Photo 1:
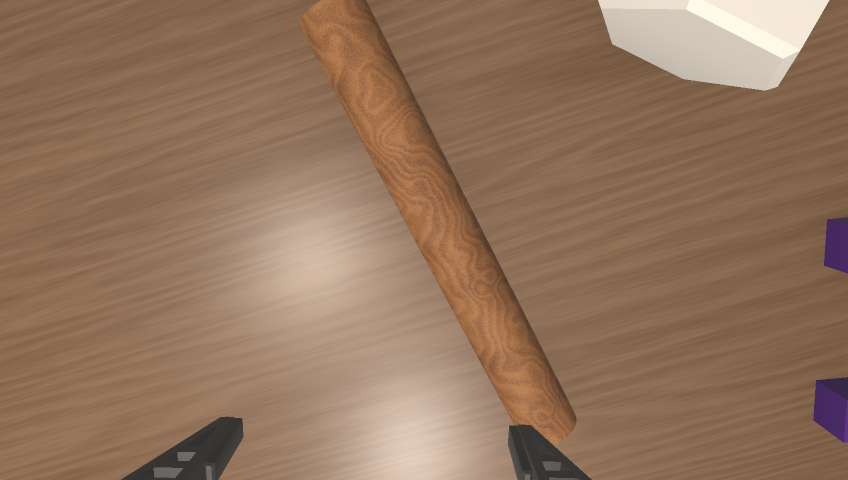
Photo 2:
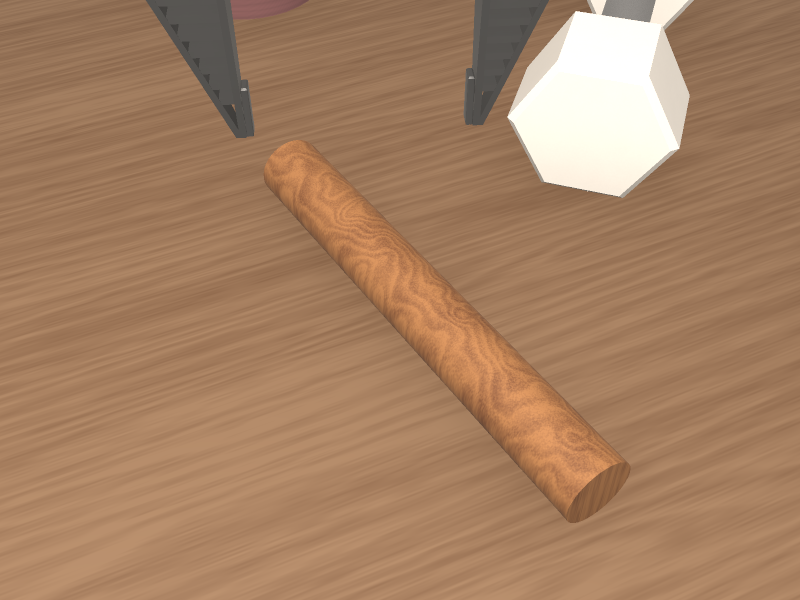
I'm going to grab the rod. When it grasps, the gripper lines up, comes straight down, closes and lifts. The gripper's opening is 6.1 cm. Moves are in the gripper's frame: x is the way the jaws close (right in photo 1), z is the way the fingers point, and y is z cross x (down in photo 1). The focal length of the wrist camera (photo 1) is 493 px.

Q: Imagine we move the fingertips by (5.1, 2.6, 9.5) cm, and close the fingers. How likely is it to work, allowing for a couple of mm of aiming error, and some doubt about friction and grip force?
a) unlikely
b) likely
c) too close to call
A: a

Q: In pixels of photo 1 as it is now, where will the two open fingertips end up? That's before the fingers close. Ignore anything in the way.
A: (442, 354) and (584, 358)

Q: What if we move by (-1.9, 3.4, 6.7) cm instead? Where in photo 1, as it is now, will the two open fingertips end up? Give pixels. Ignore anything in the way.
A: (260, 403) and (422, 408)

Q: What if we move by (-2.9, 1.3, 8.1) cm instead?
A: (244, 335) and (397, 340)

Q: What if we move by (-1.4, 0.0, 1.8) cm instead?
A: (214, 387) and (444, 393)

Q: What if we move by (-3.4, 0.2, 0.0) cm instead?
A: (95, 431) and (360, 438)
